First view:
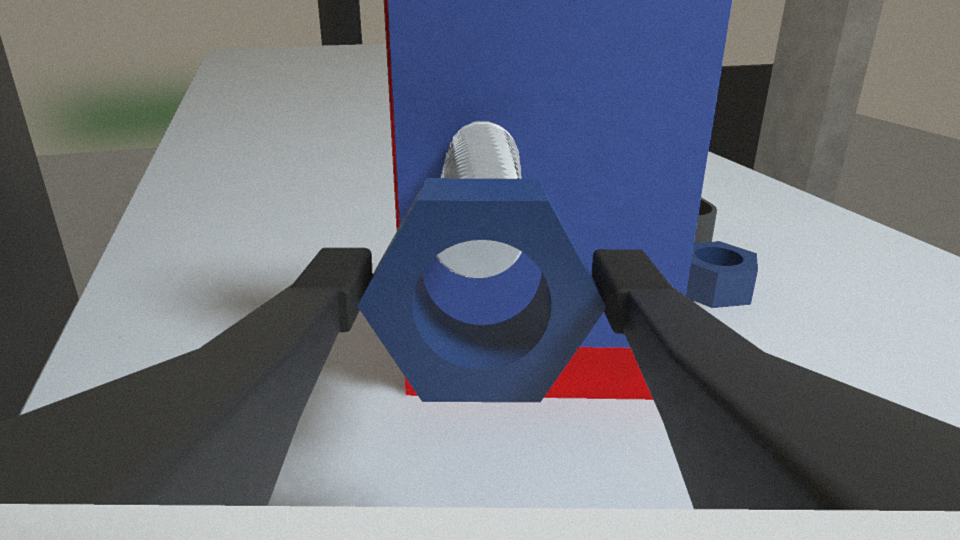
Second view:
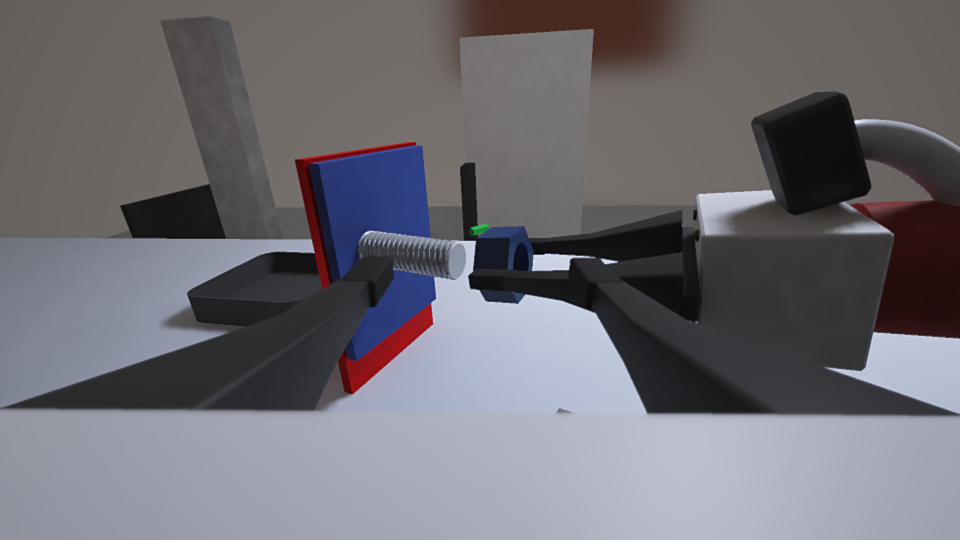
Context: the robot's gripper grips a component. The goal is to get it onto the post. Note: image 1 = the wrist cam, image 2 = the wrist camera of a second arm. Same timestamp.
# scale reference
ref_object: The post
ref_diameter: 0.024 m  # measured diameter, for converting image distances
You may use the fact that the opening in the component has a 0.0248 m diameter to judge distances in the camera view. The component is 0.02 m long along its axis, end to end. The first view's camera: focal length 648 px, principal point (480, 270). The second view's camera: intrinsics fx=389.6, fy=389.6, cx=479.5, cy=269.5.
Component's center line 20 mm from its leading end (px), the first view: (481, 306)
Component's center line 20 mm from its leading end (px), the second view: (520, 264)
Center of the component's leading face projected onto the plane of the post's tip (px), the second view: (458, 259)
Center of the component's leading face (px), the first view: (482, 270)
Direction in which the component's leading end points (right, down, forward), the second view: [-0.89, -0.03, 0.45]
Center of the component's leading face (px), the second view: (488, 263)
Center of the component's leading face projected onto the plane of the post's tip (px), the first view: (483, 233)
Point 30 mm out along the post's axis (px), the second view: (503, 268)
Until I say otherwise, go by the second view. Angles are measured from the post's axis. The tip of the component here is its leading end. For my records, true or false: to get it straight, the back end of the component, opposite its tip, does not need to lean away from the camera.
False
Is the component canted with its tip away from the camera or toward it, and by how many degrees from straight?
Tip away from the camera, 1.8°
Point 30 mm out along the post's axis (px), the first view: (473, 294)
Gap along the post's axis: 20 mm
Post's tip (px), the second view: (457, 261)
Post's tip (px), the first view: (477, 235)
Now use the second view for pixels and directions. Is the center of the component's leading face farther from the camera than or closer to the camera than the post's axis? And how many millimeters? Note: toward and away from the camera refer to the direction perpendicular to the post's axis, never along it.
Farther, 1 mm
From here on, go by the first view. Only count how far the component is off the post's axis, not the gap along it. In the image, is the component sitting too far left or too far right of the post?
Right
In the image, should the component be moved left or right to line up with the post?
Left
